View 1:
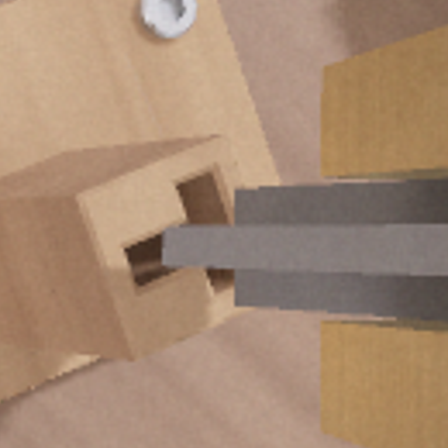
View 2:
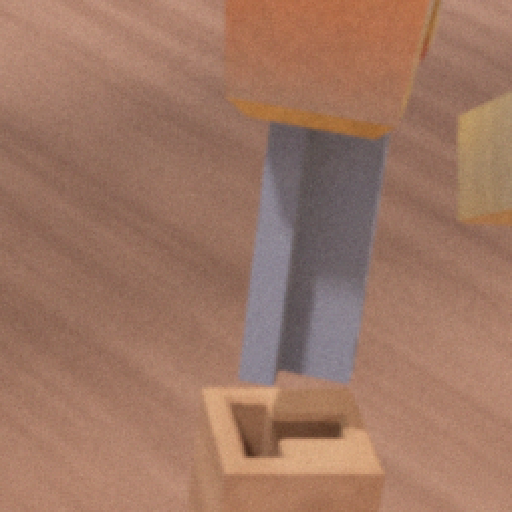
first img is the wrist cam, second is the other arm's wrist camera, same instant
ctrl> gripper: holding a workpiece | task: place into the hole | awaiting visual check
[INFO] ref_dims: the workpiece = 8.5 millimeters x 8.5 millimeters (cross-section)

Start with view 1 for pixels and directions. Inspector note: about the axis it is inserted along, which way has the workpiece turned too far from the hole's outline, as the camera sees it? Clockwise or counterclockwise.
clockwise
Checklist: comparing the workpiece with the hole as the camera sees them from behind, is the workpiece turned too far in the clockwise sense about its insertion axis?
Yes
